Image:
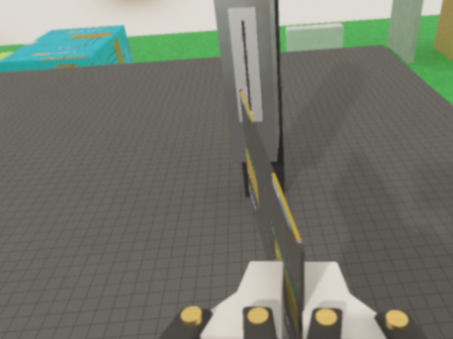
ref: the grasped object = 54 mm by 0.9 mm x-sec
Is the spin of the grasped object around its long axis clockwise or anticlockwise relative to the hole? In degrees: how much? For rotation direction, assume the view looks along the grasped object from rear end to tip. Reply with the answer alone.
0 degrees
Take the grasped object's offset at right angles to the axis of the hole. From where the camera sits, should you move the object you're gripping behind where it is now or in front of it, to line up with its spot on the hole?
In front
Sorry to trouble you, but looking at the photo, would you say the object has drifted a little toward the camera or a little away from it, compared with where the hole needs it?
away
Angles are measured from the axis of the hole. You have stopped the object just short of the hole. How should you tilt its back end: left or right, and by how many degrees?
Left, 15°
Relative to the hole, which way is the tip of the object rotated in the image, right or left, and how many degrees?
Left, 15 degrees
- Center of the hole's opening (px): (246, 69)
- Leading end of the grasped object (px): (246, 149)
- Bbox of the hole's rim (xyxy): [241, 22, 251, 111]
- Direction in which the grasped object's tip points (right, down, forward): [-0.21, -0.59, 0.78]
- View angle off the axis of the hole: 20 degrees
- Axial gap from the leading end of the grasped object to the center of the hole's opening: 87.2 mm
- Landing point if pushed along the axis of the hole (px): (262, 78)
